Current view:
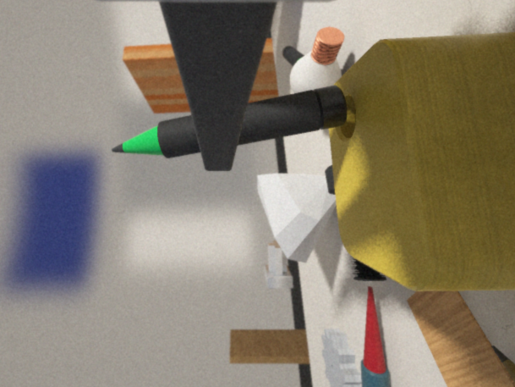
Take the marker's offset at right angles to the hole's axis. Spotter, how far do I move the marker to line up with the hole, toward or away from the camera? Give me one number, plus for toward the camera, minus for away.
-5.2 mm
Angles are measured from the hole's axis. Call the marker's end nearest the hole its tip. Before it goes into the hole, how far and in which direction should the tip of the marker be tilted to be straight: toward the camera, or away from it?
5.3° away from the camera
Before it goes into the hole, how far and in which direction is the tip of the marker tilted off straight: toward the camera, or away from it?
5.3° toward the camera
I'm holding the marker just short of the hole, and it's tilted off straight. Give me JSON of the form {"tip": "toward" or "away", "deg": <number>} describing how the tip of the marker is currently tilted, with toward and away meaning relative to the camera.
{"tip": "toward", "deg": 5.3}
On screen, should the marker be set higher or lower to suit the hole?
lower
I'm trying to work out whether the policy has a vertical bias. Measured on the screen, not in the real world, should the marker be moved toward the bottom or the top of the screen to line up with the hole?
Bottom
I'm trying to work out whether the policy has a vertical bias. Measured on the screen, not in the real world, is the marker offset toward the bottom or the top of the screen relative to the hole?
Top
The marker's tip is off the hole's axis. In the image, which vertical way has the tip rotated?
Up
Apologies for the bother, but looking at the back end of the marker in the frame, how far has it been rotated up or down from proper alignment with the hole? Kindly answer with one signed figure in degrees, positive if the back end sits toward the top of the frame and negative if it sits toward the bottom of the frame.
-9.2°
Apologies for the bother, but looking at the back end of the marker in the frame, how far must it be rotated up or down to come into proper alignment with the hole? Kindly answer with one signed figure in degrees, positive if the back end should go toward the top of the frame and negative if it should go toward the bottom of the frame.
+9.2°
